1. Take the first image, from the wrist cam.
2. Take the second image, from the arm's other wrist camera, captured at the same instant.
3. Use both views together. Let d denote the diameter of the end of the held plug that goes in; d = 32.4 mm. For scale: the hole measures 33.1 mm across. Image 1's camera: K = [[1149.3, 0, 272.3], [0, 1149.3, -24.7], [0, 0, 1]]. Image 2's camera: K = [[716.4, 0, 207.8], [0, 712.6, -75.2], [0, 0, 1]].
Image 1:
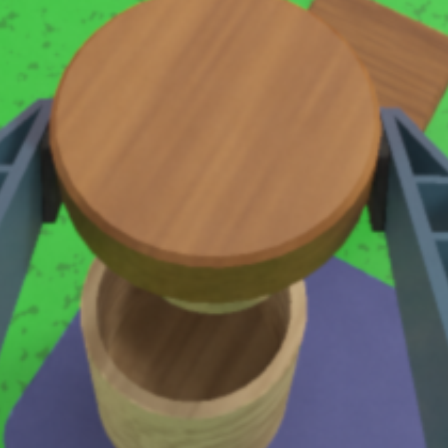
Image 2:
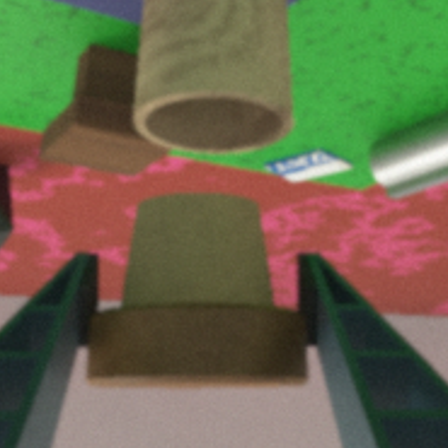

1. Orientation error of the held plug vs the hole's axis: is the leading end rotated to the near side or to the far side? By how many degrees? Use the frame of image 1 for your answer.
3° to the near side
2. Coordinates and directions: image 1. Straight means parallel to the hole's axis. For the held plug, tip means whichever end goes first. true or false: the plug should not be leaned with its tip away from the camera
false
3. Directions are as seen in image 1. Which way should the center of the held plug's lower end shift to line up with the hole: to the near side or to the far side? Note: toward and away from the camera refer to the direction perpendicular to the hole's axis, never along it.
Near side
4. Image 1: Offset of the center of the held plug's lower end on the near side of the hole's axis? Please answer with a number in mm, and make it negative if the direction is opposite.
-5.5
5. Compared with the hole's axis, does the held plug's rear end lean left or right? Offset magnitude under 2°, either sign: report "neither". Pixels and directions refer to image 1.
neither
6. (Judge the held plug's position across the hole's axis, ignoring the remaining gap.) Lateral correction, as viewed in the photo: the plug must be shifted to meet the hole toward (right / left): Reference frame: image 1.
Left
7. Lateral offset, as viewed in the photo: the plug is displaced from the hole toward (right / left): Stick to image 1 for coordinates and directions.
Right
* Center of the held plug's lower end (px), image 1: (216, 229)
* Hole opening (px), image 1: (194, 302)
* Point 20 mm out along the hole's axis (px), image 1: (195, 255)
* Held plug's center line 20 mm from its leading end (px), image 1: (216, 165)
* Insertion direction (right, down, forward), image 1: [-0.06, 0.59, 0.80]
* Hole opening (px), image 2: (213, 126)
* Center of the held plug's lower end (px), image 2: (198, 207)
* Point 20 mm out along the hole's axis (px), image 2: (212, 212)
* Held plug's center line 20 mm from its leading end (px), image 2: (197, 304)
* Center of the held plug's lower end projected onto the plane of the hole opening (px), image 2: (200, 134)
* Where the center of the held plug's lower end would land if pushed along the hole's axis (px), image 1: (214, 271)
